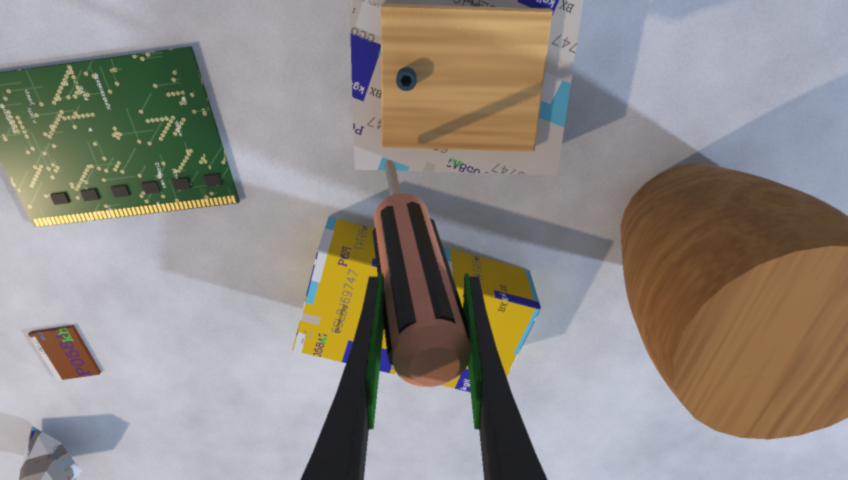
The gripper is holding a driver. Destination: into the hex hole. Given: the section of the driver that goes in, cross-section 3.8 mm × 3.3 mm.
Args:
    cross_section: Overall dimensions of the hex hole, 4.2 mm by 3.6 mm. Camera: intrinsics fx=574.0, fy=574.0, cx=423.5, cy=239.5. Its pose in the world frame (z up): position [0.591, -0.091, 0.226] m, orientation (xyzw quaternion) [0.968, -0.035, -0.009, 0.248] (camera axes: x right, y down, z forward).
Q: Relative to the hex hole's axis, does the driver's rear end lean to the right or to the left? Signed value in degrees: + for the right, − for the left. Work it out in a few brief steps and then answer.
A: Tip at (389, 164)
50 mm back along its center line: (404, 230)
If it were straight, that would be at (379, 228)
The difference has a component of 24.2 px to the right
At about 3.55 px/mm, that's 24.2 / 3.55 = 6.8 mm
Its rear end leans asin(6.8 / 50) = 8° that way, so its tip points to the left
Final answer: 8
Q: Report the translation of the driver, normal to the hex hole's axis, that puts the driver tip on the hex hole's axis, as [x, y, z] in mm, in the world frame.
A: [8.4, 27.9, 0.0]
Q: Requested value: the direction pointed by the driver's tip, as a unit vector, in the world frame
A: [-0.13, 0.02, -0.99]
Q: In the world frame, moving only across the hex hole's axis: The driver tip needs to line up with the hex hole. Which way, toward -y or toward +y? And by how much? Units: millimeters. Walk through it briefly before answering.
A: Move to the right ≈ 1.9 mm, along [0.97, -0.22, 0.00]
Move further from the camera ≈ -29.1 mm, along [-0.22, -0.97, 0.00]
y: 1.9 × -0.22 + -29.1 × -0.97 = 27.8 mm
Final answer: +y, 27.8 mm
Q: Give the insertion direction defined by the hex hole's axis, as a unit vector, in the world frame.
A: [0.00, 0.00, -1.00]
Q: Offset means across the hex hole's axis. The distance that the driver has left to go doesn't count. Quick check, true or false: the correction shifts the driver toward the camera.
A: True
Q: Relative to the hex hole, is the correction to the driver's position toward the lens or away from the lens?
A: Toward the lens
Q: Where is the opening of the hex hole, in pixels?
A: (406, 81)
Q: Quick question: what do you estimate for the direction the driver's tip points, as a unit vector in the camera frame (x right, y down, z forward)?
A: [-0.14, -0.49, 0.86]
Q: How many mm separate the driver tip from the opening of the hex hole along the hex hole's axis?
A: Unclear when looking along the axis: roughly 0 to 17 mm. A look from the side would help.
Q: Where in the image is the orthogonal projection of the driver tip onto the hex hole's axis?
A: (405, 84)
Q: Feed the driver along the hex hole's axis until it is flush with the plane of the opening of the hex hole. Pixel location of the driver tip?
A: (389, 159)
